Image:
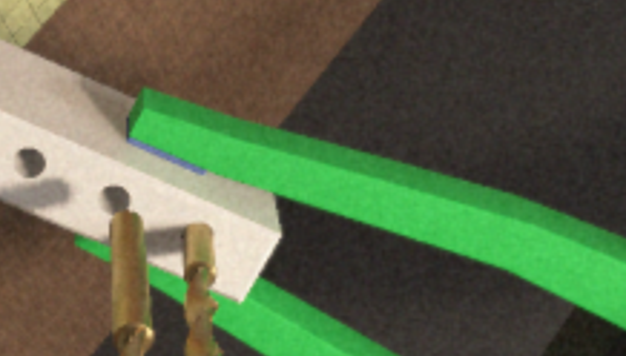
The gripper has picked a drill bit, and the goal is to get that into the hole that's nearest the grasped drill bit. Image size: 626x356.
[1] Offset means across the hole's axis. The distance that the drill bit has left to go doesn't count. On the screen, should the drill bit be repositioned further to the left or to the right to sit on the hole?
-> It should be repositioned further to the left.
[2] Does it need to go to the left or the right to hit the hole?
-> left
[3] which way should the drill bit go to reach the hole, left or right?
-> left
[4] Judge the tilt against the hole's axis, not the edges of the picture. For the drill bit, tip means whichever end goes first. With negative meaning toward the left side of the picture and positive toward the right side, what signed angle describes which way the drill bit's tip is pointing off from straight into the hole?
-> -3°
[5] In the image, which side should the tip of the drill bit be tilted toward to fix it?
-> Right
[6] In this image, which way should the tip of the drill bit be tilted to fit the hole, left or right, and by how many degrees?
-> Right, 3 degrees
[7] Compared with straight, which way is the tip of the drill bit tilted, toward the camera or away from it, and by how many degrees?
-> Toward the camera, 3°
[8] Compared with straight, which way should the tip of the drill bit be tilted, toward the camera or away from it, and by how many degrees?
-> Away from the camera, 3°
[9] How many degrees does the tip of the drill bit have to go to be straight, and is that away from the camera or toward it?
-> 3°, away from the camera
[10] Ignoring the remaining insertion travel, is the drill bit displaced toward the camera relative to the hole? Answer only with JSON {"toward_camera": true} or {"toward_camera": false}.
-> {"toward_camera": true}
